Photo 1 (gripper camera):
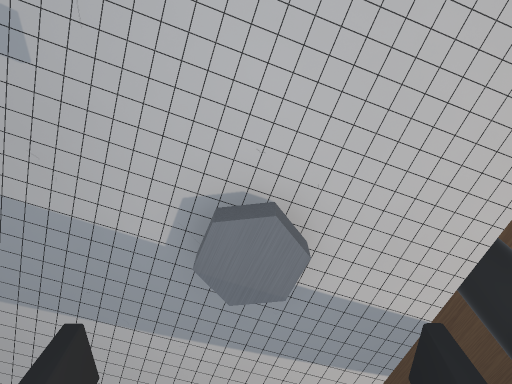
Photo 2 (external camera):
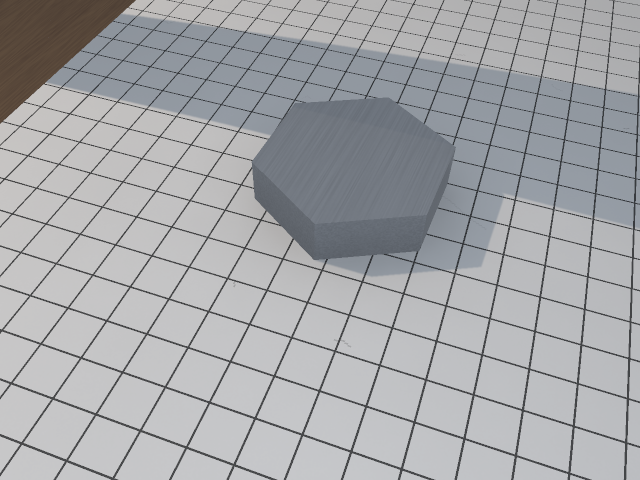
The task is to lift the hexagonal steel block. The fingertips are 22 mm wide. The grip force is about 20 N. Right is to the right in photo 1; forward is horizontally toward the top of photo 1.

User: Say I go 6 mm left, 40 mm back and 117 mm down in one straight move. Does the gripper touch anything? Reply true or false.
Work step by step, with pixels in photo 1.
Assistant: Path of the gripper's tip: (253, 352) to (245, 238)
Height above the table: 147 mm to 30 mm
Nothing is in the way.
Answer: false
